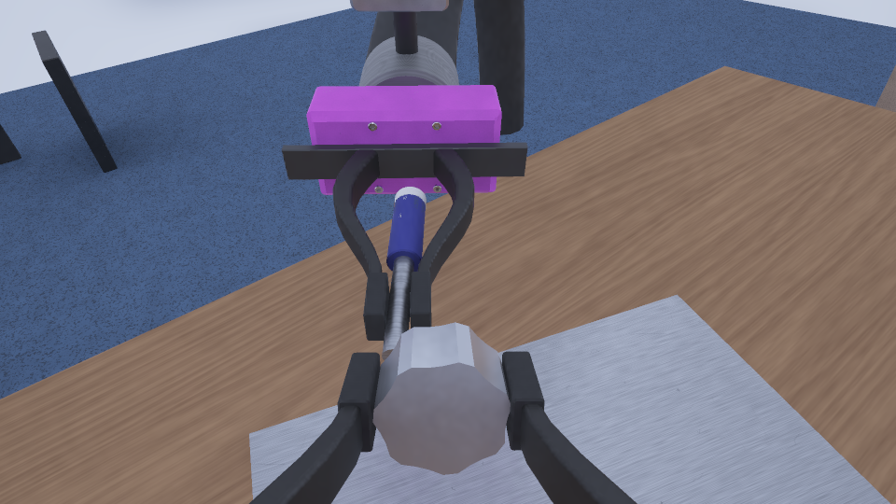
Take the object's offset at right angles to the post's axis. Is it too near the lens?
Yes
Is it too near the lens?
Yes
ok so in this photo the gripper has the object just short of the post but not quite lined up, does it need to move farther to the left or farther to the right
farther to the left
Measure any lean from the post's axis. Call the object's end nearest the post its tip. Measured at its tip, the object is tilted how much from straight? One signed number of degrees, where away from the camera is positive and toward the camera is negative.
+20.0°
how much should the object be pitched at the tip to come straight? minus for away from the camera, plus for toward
+20.0°
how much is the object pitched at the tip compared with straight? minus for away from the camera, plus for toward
-20.0°
